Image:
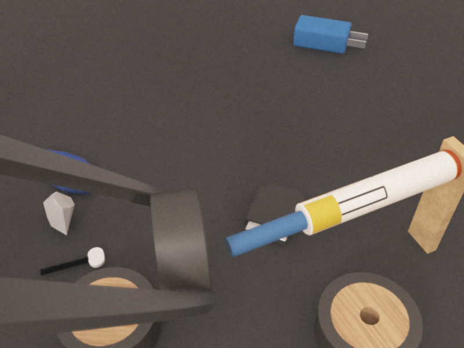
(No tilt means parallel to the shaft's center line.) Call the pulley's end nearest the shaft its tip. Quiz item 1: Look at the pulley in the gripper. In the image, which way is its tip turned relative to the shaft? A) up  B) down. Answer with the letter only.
B
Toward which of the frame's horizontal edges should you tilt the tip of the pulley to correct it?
Toward the top edge
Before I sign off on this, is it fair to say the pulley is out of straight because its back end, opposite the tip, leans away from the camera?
Yes
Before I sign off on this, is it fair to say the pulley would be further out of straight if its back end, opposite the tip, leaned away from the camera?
Yes
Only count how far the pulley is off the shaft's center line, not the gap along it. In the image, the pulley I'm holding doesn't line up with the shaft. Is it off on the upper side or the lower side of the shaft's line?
upper
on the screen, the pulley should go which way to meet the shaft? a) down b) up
a
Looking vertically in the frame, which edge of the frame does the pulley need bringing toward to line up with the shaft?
The bottom edge
